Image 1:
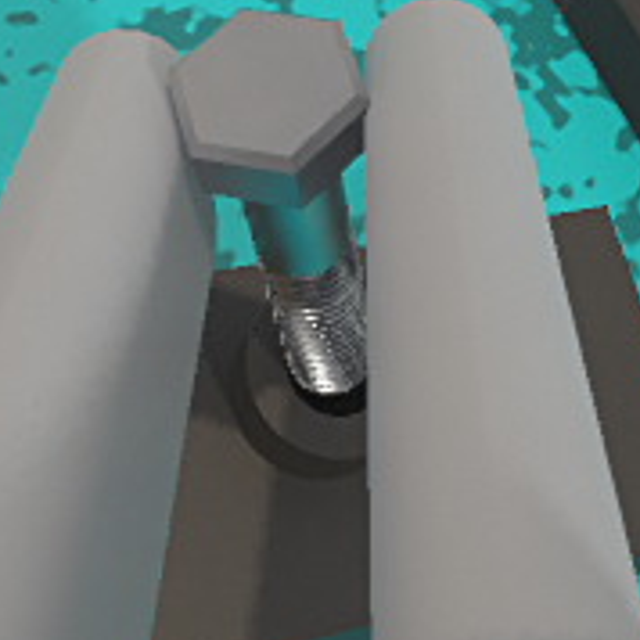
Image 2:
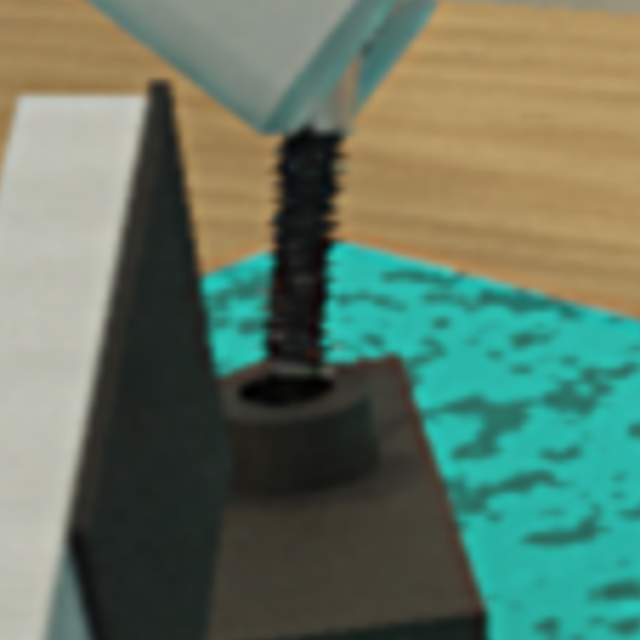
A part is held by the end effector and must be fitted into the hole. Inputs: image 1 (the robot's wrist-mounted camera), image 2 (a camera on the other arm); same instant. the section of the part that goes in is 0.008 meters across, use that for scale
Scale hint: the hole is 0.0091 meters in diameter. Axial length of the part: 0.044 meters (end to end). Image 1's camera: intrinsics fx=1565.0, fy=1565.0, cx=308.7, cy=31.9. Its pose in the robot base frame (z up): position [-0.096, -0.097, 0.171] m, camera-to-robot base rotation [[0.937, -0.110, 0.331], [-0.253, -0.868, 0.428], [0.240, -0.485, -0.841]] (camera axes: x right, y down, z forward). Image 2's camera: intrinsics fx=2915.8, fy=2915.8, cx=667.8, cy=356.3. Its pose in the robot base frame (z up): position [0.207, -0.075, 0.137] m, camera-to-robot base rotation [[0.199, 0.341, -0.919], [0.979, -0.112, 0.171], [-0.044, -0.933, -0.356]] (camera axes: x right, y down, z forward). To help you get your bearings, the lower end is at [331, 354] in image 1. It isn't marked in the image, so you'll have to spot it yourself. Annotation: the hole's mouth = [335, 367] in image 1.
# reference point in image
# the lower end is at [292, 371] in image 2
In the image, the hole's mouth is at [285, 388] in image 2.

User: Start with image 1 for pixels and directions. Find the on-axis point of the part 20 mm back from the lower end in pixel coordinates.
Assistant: [306, 249]

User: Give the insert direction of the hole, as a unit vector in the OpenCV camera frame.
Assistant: [-0.24, 0.48, 0.84]

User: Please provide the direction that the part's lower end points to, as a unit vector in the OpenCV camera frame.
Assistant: [0.11, 0.58, 0.80]

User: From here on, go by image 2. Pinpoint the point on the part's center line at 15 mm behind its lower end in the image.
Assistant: [305, 212]

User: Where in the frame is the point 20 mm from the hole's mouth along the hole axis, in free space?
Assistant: [265, 185]

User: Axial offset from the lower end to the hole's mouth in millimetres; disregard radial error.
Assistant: 1.5 mm

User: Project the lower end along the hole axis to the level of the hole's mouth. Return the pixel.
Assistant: [293, 385]

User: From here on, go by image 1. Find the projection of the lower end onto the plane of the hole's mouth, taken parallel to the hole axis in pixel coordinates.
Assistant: [327, 359]

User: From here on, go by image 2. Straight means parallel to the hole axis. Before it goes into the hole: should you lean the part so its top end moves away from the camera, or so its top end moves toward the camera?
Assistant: toward

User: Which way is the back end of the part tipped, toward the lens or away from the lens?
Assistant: Away from the lens

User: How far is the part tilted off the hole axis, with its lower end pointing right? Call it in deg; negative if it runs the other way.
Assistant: -10

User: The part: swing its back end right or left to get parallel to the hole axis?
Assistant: Left

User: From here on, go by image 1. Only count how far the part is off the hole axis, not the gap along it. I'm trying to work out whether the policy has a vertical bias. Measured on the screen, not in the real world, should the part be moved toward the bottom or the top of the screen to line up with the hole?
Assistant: Bottom

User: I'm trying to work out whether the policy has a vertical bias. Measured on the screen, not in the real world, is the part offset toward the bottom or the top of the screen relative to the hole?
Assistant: Top

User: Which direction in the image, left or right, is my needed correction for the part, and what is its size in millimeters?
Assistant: Right, 0.7 mm

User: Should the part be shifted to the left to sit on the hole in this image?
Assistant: No
